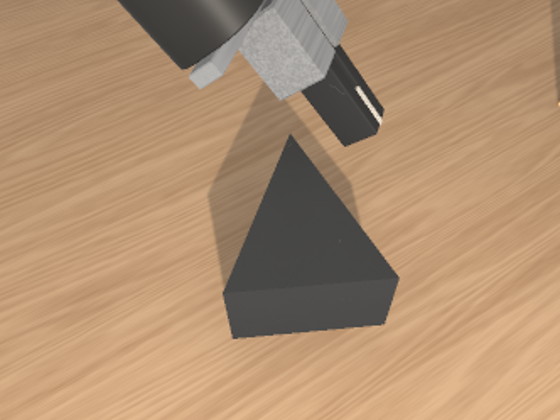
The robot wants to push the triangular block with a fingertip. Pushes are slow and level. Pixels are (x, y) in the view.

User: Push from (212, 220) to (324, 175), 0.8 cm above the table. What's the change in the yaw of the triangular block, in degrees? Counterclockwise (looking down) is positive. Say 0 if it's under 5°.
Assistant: -21
